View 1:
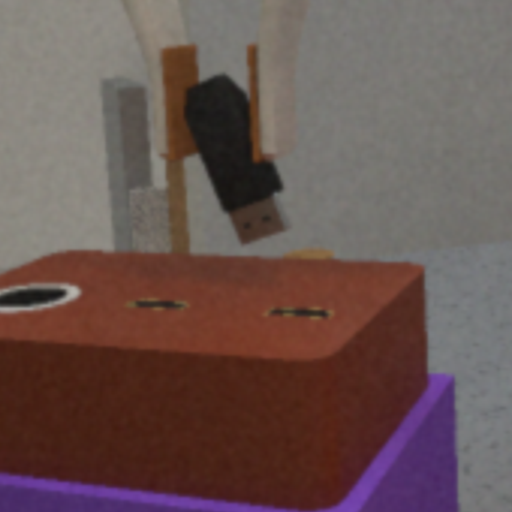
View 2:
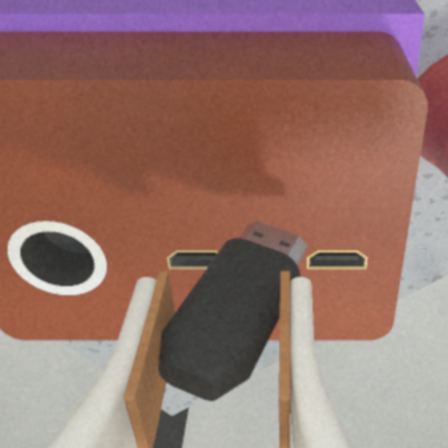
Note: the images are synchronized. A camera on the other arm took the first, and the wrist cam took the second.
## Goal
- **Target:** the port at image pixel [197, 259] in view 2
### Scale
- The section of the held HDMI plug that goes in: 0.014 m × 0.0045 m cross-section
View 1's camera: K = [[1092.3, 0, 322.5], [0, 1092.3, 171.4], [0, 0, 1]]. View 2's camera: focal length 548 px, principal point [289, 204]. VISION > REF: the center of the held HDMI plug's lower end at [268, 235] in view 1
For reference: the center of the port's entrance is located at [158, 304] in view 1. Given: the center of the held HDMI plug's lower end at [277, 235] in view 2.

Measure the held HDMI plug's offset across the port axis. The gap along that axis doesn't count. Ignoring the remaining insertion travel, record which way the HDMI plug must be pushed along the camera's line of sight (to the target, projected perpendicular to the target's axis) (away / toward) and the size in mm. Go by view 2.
Away, 22 mm
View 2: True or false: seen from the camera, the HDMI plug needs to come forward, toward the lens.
False
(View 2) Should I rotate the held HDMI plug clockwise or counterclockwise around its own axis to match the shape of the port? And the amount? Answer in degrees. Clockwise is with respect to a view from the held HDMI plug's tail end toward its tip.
8° counterclockwise
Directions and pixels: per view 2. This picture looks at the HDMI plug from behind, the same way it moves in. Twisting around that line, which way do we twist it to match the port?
Counterclockwise.
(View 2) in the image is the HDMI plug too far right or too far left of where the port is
too far right
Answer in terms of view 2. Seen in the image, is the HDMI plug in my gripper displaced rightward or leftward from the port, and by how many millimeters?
Rightward, 18 mm
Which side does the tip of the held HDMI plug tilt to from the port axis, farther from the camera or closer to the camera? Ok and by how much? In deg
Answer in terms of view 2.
4° closer
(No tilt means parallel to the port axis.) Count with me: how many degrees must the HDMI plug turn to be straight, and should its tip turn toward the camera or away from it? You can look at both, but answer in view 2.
4 degrees, away from the camera.
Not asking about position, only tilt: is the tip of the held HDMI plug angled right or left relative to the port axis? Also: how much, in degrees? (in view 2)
20° right
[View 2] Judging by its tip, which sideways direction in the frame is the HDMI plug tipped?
Right
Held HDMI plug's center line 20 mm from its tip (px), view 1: [237, 160]
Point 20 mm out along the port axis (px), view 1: [152, 222]
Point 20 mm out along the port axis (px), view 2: [185, 317]
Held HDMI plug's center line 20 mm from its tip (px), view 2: [240, 296]
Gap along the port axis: 13 mm
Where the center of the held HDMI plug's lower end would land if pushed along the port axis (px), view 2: [278, 201]
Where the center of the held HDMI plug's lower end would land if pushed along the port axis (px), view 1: [271, 288]
